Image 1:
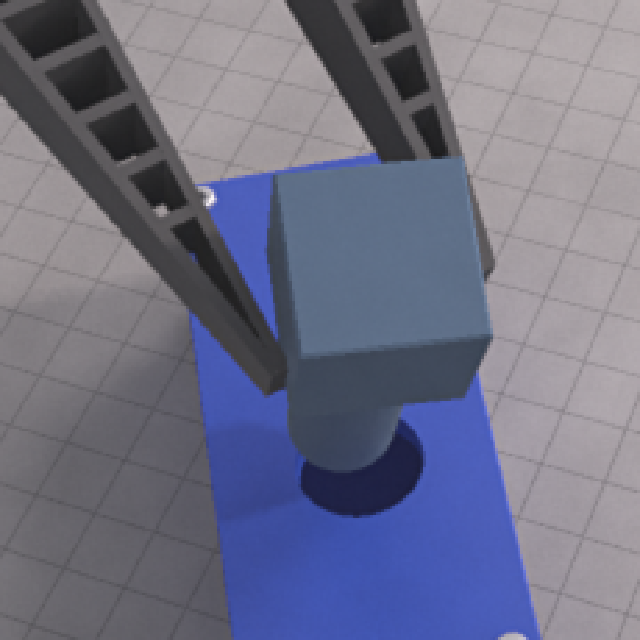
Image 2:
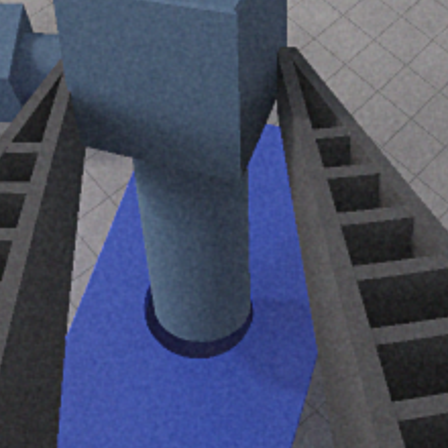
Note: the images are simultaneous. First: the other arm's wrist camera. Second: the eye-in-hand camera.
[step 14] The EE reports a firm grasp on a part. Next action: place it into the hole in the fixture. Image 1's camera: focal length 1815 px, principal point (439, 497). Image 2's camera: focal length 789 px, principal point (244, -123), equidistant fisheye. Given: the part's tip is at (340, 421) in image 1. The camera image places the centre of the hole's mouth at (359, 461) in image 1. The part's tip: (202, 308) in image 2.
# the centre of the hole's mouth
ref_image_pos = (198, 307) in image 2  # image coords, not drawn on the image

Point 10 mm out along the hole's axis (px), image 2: (196, 295)
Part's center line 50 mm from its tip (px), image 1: (362, 335)
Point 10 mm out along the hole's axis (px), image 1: (354, 431)
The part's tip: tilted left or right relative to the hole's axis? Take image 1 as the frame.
Left
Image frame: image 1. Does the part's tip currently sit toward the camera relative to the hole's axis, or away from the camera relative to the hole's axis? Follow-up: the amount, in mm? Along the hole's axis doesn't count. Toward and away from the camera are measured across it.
Away, 2.5 mm
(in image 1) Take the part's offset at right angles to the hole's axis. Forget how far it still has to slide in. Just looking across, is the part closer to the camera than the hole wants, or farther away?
farther away
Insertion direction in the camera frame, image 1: [0.06, 0.53, 0.85]
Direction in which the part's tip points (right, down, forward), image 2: [0.02, 0.92, 0.38]
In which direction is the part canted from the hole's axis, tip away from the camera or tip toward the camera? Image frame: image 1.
Away
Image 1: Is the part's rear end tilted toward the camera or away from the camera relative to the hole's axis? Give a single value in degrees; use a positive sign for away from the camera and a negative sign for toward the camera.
-20
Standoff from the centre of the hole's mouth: 10.3 mm
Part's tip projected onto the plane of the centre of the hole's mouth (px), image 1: (346, 452)
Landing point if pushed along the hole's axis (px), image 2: (204, 319)
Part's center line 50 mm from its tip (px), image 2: (188, 133)
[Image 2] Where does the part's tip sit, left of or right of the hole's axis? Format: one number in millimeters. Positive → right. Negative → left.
1.4
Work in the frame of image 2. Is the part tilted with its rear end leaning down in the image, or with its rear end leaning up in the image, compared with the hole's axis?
Up
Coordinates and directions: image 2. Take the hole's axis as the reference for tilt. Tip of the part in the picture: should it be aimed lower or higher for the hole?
higher
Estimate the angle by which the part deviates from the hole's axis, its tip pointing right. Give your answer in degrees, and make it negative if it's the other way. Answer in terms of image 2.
1
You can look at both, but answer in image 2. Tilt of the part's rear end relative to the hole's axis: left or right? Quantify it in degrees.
Left, 1°
